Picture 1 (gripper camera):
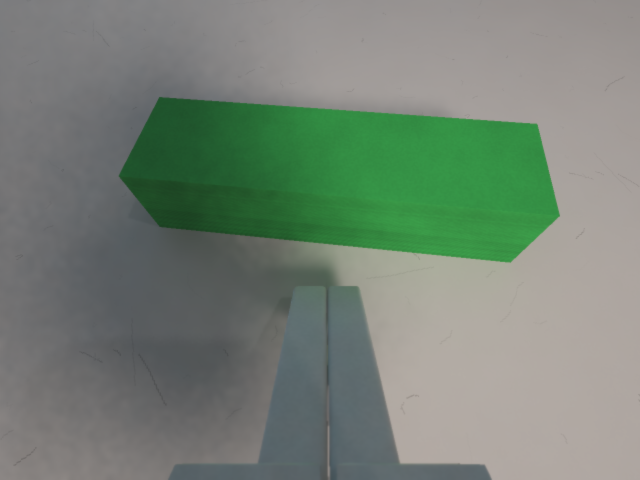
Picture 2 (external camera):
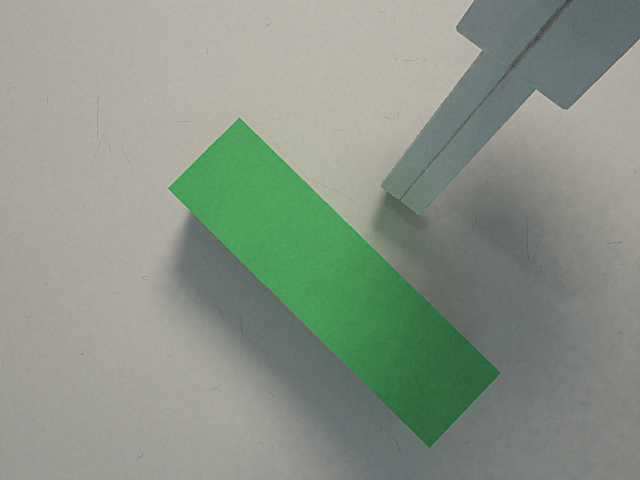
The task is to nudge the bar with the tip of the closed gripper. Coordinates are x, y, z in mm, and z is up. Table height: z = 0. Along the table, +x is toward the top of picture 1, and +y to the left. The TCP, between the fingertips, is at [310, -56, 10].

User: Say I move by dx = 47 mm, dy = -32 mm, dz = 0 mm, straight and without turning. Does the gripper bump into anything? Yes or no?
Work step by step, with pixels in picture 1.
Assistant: Path of the gripper's tip: [327, 307] to [409, 188]
Height above the table: 10 mm to 10 mm
After 25 mm, a finger hits the bar at [395, 228].
Answer: Yes
